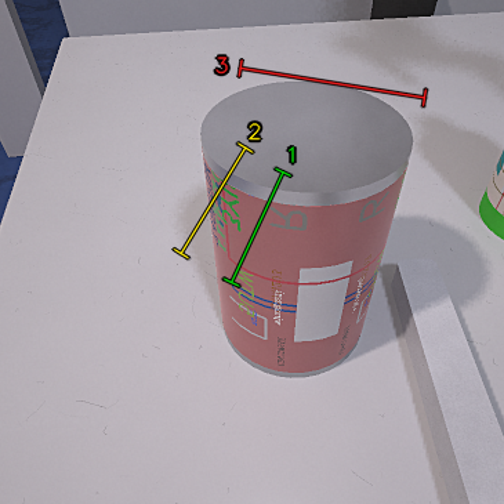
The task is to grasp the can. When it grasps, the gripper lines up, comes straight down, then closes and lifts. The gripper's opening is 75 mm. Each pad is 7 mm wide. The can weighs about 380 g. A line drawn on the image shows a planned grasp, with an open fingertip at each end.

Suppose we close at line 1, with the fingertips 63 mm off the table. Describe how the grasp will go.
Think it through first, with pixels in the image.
Open fingertips: (231, 282) and (283, 172)
Way in: clear.
The fingers overlap it by 47 mm from their tips.
Width at the pads: 68 mm
Once gripped, the pads press on it about 15° from head-on.
Weight: about 380 g
Center of mass: (297, 240), 17 mm horizontally from the middle of where it's gripped
The pads can hold that.
Answer: It's held firmly, and lifts cleanly.
